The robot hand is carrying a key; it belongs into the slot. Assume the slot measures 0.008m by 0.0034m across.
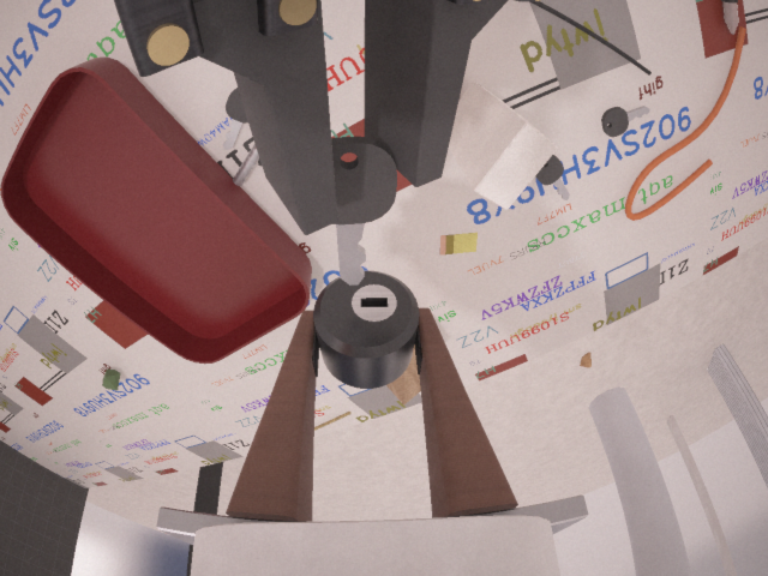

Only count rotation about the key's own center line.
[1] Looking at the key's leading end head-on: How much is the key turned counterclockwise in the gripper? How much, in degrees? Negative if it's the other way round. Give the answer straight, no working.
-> 26
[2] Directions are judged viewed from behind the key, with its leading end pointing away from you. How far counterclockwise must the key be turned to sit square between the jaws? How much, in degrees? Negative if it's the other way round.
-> 26
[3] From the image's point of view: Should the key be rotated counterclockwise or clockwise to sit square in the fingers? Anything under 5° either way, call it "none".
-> counterclockwise
